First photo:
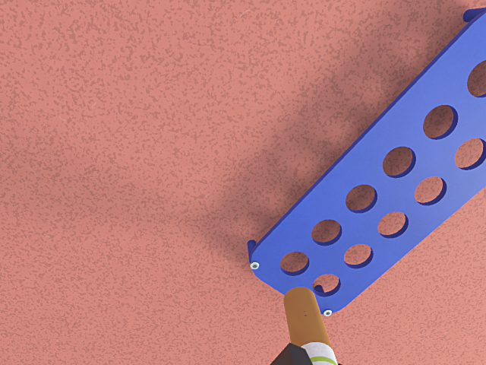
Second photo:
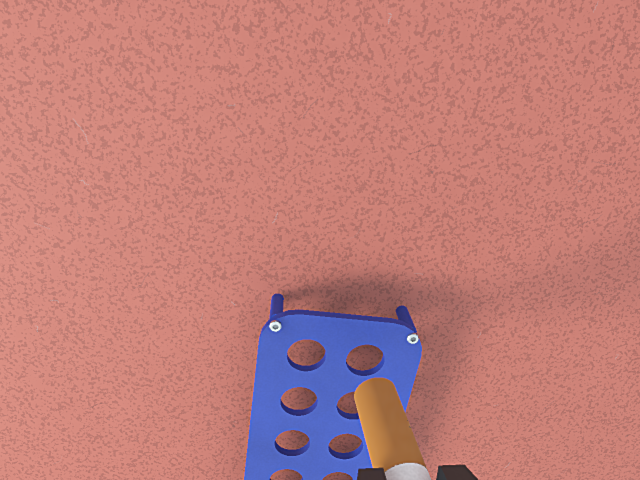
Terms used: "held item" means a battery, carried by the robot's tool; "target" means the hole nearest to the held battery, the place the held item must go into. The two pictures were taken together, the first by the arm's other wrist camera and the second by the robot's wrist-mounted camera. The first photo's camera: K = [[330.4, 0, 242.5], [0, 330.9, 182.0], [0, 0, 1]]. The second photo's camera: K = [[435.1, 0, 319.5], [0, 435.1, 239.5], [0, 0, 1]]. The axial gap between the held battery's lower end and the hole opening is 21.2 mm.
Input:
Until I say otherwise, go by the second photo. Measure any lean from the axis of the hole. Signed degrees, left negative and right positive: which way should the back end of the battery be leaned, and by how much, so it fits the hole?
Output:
-4°
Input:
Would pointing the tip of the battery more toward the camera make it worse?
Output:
Yes
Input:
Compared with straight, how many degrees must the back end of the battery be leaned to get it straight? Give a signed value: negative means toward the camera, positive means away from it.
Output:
-4°
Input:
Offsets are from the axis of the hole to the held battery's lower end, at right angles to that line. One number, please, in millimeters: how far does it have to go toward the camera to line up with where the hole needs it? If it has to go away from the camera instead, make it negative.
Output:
-3.7 mm
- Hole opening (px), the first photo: [294, 263]
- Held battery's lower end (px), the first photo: [299, 299]
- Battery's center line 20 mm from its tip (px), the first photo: [307, 333]
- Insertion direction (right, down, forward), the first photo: [-0.05, -0.40, 0.92]
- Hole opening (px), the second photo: [365, 360]
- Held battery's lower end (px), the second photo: [374, 392]
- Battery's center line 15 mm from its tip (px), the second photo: [386, 429]
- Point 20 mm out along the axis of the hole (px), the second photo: [373, 398]
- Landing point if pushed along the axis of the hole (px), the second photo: [365, 352]
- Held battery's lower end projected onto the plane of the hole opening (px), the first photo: [290, 269]
